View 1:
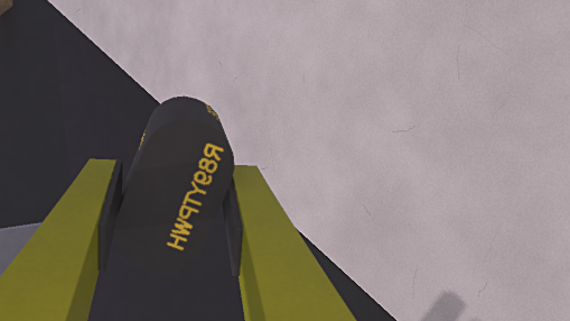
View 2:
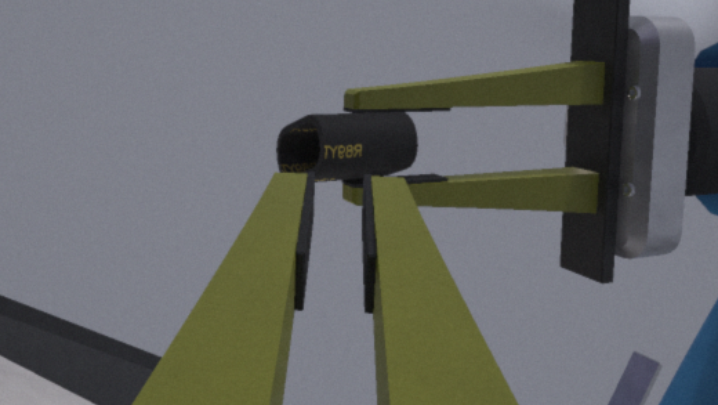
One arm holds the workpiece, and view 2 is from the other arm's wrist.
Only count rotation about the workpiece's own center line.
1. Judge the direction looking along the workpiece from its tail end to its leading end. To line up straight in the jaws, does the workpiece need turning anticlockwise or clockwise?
anticlockwise

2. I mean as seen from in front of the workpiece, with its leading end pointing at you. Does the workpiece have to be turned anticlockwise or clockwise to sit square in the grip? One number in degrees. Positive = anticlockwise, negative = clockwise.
-19

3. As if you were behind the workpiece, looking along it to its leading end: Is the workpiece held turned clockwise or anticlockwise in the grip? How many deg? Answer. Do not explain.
clockwise, 19°
